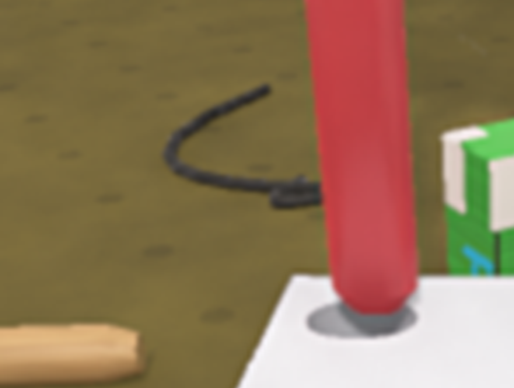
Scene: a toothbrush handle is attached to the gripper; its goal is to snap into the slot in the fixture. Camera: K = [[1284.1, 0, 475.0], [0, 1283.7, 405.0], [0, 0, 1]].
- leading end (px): [376, 306]
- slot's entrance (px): [361, 319]
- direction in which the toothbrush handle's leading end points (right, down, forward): [0.03, 0.87, 0.50]
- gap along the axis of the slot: 0.1 mm
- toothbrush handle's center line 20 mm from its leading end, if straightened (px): [368, 195]
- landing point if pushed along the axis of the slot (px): [376, 307]
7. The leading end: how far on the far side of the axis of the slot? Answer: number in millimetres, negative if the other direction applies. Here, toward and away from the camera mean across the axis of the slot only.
+4.1
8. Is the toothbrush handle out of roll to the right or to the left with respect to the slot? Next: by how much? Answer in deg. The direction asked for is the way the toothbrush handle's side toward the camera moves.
1.6° left
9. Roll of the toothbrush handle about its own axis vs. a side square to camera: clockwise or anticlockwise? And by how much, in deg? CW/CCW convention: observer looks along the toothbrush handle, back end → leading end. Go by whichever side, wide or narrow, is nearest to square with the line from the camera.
11.8° clockwise
